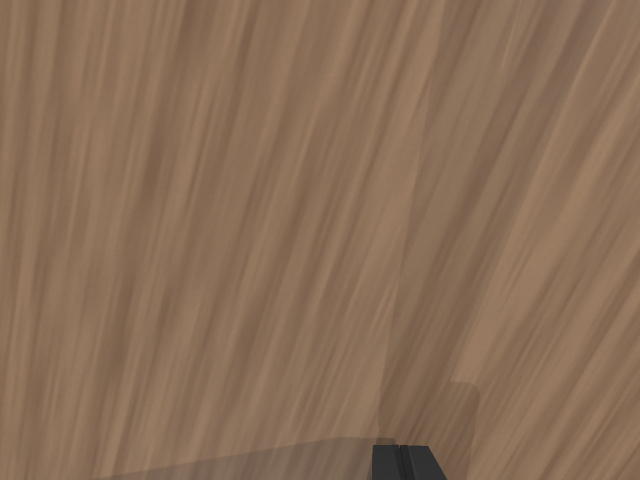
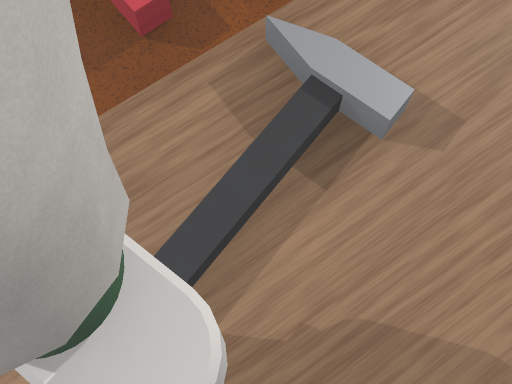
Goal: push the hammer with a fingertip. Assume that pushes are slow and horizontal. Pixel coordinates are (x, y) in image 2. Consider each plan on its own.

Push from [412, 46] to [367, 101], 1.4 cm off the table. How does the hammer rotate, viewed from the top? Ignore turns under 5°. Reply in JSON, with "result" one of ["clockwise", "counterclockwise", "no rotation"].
{"result": "clockwise"}

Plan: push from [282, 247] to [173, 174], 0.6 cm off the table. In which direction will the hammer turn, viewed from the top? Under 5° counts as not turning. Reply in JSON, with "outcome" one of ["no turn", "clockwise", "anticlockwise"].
{"outcome": "clockwise"}

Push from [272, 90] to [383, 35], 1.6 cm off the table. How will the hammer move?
It slides, and turns clockwise by about 45° (seen from above).
